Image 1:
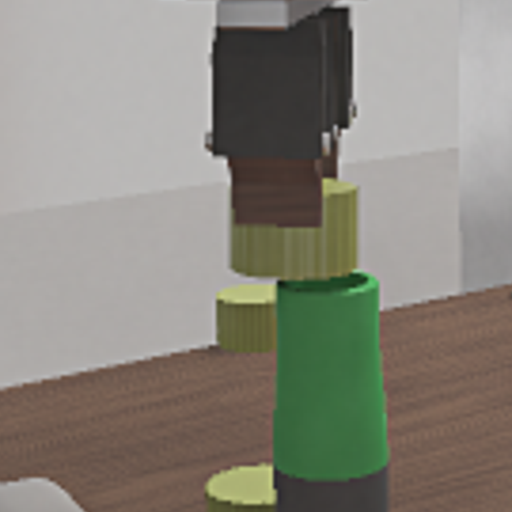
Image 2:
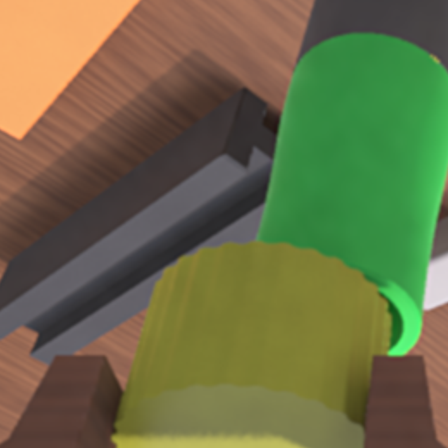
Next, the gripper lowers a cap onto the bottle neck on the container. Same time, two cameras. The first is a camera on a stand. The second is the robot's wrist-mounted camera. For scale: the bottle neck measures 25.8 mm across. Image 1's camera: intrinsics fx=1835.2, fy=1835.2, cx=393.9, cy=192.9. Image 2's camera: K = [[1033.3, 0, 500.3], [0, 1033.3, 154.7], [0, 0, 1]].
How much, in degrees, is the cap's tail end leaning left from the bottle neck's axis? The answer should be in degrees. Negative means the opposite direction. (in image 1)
-1
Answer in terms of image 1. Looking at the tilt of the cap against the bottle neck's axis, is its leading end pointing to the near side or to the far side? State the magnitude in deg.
3 degrees to the near side
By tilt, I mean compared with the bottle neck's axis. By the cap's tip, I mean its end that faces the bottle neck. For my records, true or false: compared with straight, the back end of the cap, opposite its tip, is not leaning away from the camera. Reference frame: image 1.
False
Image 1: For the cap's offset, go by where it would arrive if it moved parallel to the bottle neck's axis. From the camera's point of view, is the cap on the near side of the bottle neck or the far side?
The near side.
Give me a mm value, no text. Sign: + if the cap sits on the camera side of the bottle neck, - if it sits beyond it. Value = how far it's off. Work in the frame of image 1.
5
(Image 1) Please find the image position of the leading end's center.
(293,267)
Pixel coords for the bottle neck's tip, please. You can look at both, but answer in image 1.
(326,280)
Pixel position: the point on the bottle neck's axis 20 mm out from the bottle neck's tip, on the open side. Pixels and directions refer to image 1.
(325,201)
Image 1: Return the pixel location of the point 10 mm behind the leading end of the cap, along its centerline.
(293,227)
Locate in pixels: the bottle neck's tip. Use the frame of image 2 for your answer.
(329,320)
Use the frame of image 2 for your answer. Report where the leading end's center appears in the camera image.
(273,315)
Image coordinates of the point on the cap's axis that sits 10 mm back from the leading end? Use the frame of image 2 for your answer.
(261,381)
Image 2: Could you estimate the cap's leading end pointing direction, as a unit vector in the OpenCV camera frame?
[0.00, -0.72, 0.70]
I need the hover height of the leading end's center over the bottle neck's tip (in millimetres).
5
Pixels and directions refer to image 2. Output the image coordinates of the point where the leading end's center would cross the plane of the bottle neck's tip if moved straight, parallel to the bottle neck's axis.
(280,286)
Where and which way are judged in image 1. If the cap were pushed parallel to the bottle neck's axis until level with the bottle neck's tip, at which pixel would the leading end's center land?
(294,286)
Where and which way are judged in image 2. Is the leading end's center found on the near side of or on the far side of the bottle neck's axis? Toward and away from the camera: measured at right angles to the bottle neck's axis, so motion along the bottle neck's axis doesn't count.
near side
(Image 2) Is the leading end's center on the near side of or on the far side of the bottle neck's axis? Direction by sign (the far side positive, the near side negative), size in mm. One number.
-6
